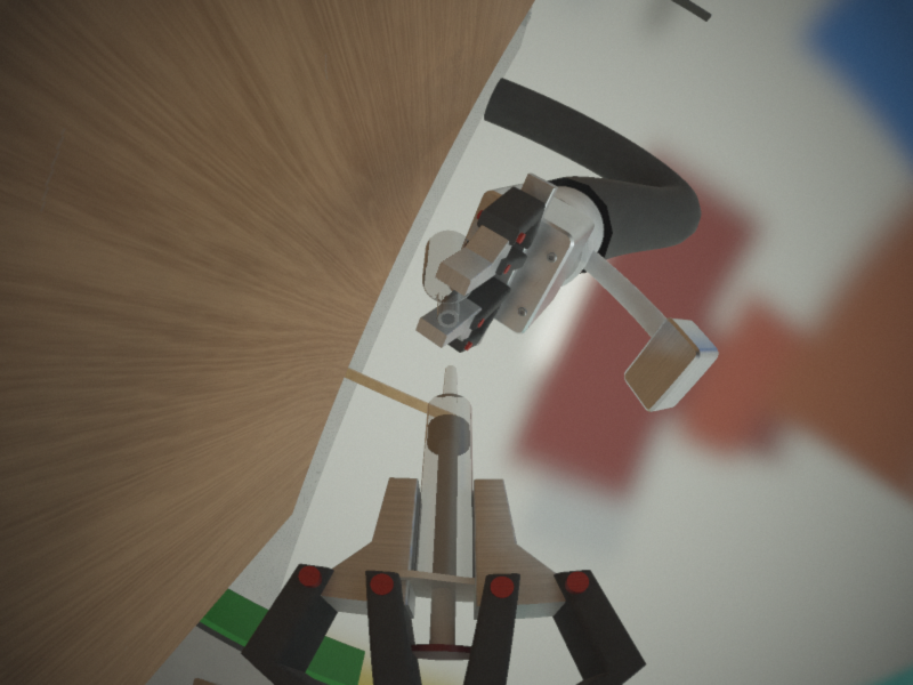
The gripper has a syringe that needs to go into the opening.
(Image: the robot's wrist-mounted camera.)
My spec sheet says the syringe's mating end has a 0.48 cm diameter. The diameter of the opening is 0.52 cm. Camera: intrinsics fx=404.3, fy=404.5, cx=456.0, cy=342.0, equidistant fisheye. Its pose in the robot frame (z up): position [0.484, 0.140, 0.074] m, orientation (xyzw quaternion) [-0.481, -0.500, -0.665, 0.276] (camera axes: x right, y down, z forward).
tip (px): (450, 369)
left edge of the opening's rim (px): (441, 319)
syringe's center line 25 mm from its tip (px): (448, 428)
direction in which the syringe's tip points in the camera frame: [0.01, -0.62, 0.79]
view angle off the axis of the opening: 37°
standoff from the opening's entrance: 24.3 mm
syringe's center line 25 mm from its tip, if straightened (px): (451, 430)
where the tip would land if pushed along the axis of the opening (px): (450, 324)
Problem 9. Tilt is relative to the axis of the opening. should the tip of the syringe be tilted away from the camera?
no
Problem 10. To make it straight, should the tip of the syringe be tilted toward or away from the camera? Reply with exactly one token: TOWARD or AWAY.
TOWARD
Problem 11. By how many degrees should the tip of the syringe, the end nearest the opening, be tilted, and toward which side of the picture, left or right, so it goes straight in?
2° to the left
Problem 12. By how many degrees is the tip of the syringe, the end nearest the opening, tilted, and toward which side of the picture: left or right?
2° to the right
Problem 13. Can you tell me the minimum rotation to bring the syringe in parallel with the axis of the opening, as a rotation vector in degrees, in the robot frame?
[-2, 0, 1]
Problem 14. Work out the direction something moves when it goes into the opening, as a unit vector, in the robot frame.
[-0.26, 0.93, -0.24]
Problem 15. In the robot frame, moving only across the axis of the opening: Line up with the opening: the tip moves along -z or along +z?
-z
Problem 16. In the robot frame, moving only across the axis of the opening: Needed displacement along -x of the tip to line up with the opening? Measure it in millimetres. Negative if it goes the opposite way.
+1.9
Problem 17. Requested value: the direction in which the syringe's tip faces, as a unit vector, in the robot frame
[-0.24, 0.95, -0.21]
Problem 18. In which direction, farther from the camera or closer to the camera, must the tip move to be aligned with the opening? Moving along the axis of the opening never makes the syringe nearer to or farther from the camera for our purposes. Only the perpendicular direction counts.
closer
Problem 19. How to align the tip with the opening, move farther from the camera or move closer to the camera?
closer
